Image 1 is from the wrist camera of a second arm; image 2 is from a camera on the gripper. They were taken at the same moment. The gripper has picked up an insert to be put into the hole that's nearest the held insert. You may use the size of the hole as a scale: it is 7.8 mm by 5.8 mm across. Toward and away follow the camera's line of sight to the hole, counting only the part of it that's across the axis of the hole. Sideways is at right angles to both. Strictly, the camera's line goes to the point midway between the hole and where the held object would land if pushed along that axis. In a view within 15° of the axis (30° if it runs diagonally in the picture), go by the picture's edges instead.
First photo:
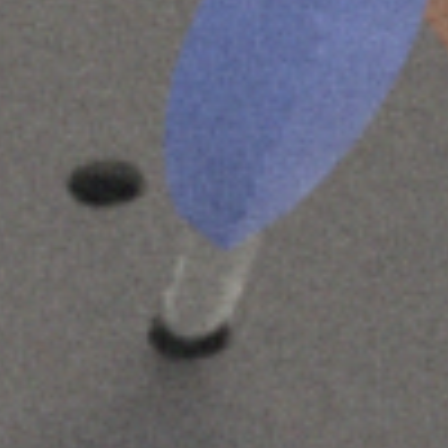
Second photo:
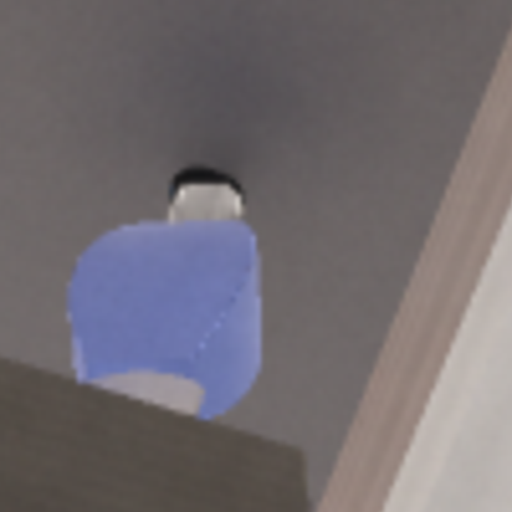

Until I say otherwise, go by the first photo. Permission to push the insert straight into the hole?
Not yet. Twist the insert 22° clockwise, as seen from its back end. Then guide it straight in.
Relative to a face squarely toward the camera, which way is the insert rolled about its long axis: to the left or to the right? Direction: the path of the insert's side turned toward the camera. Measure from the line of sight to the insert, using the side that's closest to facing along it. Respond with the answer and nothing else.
Left
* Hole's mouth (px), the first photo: (189, 333)
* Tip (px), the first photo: (195, 313)
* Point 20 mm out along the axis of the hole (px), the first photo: (244, 177)
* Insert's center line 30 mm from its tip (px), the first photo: (294, 53)
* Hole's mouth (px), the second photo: (206, 196)
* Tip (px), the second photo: (207, 205)
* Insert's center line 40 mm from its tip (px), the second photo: (153, 359)
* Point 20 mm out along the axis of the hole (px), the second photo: (190, 264)
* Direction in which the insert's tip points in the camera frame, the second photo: [0.09, -0.45, 0.89]
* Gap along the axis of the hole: 3.2 mm
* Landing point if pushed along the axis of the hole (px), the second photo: (210, 195)
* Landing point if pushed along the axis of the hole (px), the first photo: (187, 335)
